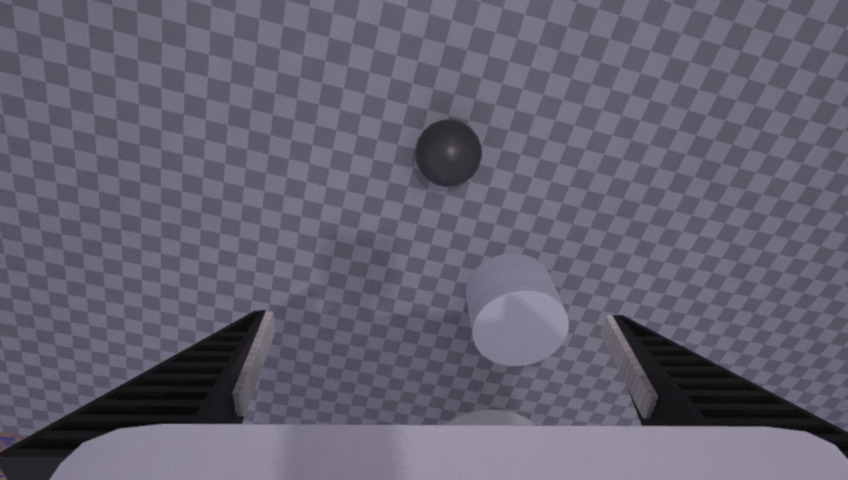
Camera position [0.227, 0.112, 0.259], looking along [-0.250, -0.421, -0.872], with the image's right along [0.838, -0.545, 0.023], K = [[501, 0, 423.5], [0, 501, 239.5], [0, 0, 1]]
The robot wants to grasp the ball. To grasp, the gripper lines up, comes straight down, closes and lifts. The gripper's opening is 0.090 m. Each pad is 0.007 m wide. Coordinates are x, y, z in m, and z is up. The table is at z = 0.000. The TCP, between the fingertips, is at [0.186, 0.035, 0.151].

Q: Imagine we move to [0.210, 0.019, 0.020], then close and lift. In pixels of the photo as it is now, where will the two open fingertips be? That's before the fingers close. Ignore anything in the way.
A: [395, 154] and [573, 158]

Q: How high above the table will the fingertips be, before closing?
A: 0.020 m

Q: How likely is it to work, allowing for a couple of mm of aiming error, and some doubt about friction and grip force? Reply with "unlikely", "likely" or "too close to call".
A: likely

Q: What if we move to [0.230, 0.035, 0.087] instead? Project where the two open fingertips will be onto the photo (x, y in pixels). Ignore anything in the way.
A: [411, 153] and [657, 159]

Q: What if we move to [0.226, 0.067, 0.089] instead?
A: [347, 84] and [615, 92]

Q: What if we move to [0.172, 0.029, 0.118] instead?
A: [279, 288] and [542, 291]

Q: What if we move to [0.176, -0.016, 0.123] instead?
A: [364, 374] and [606, 376]

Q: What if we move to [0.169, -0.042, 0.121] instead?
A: [392, 419] and [616, 420]

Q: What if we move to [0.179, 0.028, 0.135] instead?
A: [287, 312] and [576, 316]

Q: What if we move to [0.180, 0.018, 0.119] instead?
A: [319, 302] and [578, 306]
